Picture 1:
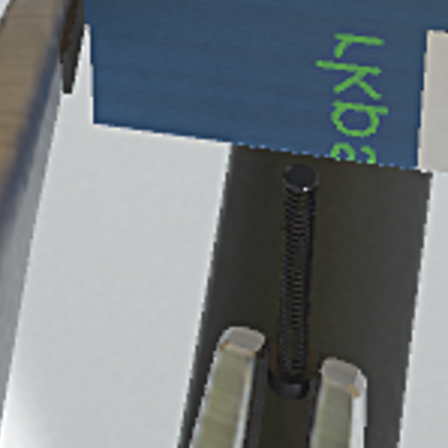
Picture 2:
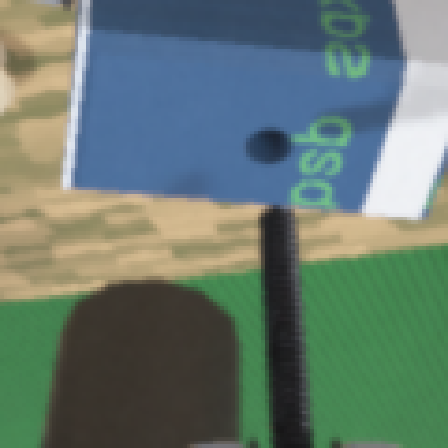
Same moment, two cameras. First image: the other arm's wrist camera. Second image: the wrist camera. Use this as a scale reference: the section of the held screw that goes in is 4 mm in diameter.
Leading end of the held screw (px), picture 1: (300, 175)
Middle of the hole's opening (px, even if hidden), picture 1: (307, 81)
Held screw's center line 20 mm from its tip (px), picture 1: (294, 302)
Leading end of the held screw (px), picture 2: (277, 216)
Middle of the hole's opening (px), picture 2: (269, 146)
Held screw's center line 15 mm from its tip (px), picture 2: (284, 336)
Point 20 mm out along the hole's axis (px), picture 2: (281, 288)
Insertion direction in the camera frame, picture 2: [-0.03, -0.68, 0.73]
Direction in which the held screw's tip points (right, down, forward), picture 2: [-0.02, -0.69, 0.72]
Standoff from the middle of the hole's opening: 11.9 mm
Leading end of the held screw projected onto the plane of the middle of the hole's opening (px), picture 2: (270, 135)
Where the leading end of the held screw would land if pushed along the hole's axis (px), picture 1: (303, 91)
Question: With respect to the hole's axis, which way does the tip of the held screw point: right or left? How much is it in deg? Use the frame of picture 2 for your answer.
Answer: 1° right
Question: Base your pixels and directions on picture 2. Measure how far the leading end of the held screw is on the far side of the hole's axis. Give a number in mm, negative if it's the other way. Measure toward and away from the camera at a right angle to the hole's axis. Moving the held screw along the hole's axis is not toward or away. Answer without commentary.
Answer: -1.6
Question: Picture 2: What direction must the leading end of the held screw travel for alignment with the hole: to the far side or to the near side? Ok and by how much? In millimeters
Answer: 1.6 mm to the far side
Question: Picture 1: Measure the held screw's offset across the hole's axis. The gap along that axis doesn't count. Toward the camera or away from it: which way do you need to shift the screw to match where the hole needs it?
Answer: Away
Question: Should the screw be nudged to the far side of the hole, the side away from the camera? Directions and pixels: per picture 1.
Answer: Yes
